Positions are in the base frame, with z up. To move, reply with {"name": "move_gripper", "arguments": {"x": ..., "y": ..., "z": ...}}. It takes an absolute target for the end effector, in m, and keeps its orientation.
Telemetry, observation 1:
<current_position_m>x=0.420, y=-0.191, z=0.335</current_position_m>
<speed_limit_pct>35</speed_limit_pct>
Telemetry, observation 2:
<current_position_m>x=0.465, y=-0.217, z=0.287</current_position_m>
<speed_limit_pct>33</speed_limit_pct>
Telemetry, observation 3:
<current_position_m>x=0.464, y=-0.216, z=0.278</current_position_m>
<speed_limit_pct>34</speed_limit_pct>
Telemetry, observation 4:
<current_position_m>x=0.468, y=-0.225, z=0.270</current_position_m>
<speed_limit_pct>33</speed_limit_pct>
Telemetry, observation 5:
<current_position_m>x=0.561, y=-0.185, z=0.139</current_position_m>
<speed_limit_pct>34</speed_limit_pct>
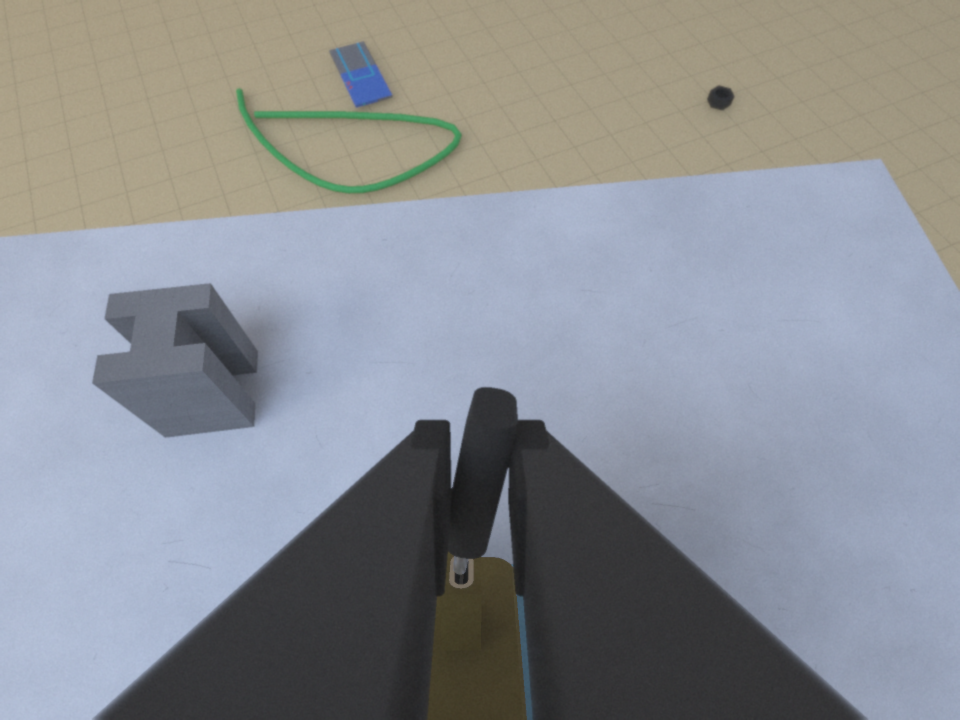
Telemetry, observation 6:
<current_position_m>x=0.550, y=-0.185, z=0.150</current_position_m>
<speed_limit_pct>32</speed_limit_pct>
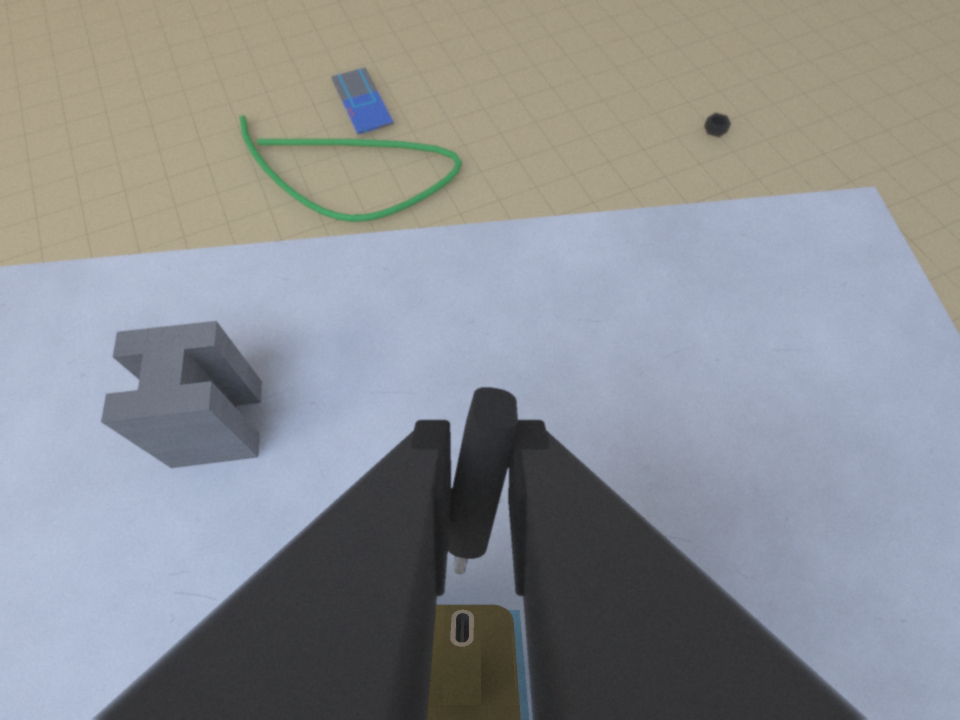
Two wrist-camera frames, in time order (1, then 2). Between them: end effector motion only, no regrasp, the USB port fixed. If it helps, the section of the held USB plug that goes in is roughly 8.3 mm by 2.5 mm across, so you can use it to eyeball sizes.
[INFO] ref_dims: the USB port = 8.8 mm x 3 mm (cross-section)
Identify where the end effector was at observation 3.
x=0.464, y=-0.216, z=0.278
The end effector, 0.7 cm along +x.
{"name": "move_gripper", "arguments": {"x": 0.557, "y": -0.185, "z": 0.150}}
